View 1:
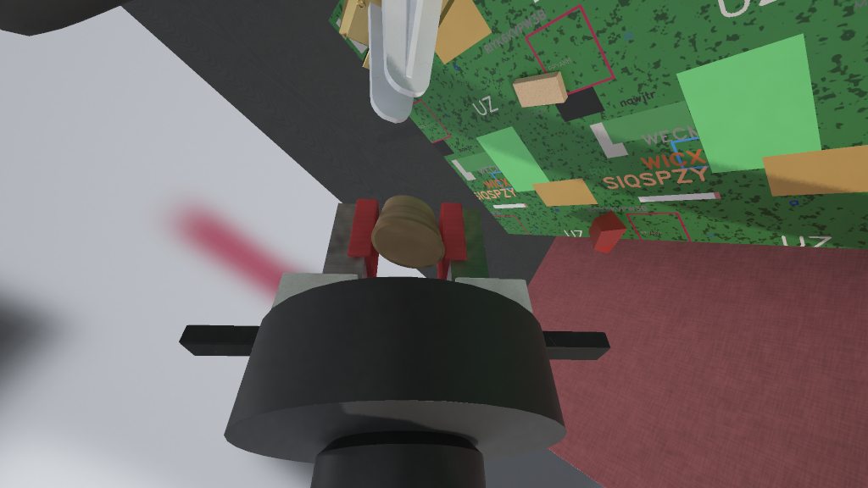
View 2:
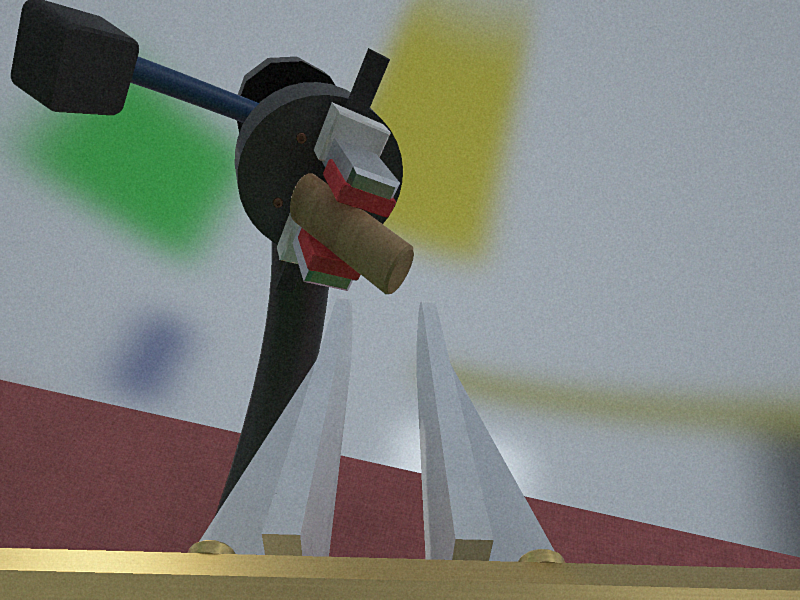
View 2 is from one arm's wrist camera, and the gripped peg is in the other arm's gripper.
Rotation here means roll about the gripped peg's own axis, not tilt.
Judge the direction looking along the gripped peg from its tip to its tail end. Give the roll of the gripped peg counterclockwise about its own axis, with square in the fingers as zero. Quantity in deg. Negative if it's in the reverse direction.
+16
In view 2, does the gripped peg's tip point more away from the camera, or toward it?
Toward
